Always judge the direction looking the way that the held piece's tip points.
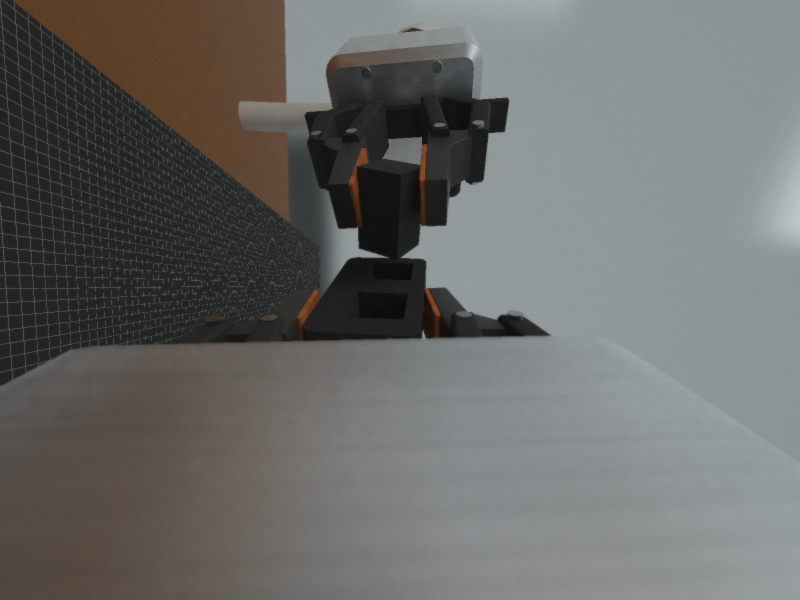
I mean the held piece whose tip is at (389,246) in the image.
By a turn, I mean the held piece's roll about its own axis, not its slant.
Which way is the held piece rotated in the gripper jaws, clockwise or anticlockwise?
clockwise
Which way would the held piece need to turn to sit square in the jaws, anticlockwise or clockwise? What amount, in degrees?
anticlockwise, 25°
